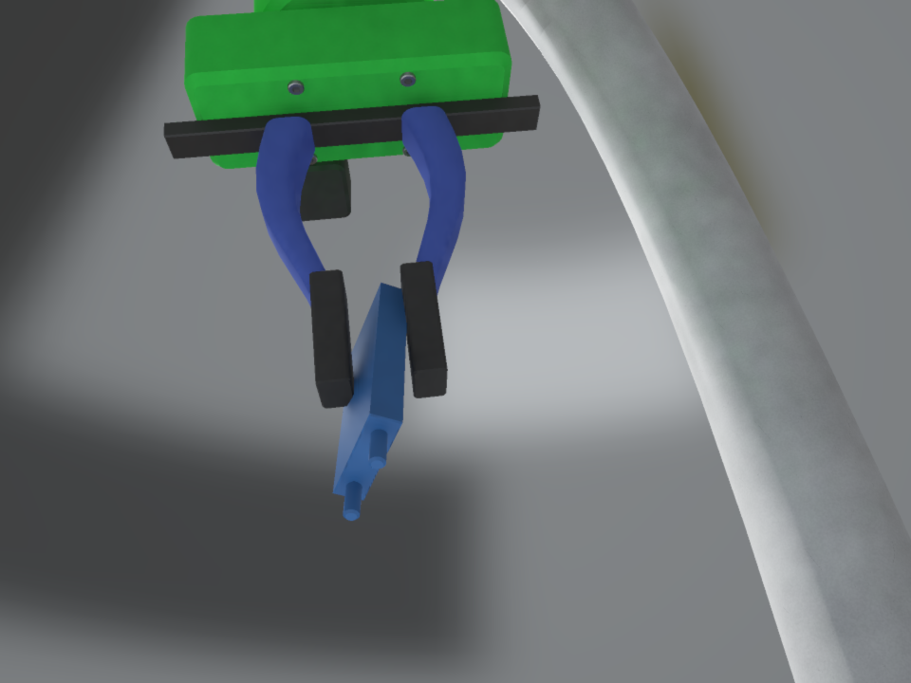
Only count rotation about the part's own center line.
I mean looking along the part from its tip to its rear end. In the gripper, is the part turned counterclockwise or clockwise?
Clockwise
